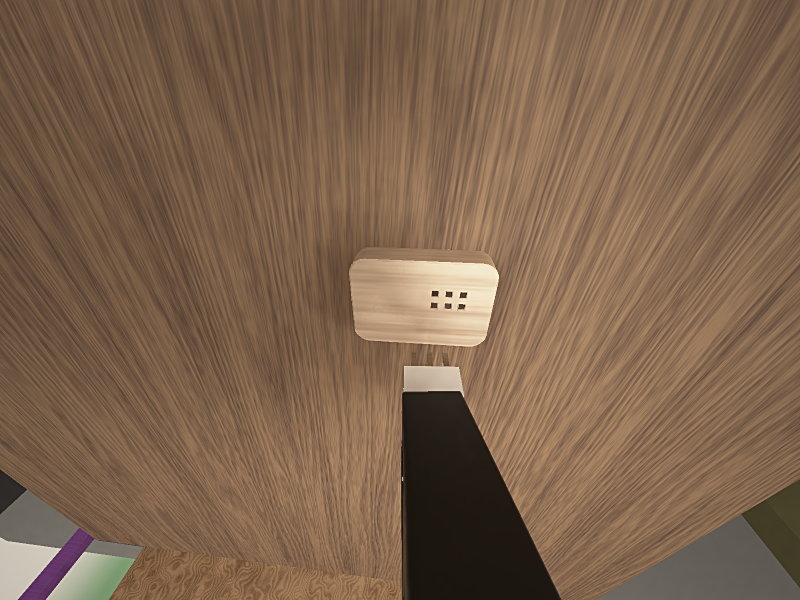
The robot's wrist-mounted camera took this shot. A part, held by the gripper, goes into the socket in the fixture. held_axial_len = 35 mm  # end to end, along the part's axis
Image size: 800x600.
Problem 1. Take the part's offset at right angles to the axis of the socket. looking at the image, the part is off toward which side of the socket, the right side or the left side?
the left side

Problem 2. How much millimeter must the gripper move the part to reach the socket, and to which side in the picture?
7.8 mm to the right

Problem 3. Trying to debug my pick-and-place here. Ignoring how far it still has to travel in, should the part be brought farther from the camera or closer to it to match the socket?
Closer

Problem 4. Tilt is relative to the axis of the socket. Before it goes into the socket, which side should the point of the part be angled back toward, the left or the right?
It should be angled back toward the right.

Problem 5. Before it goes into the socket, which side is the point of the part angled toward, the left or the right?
It's angled toward the left.

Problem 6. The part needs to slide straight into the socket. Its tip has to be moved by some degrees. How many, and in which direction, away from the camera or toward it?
5 degrees, away from the camera.
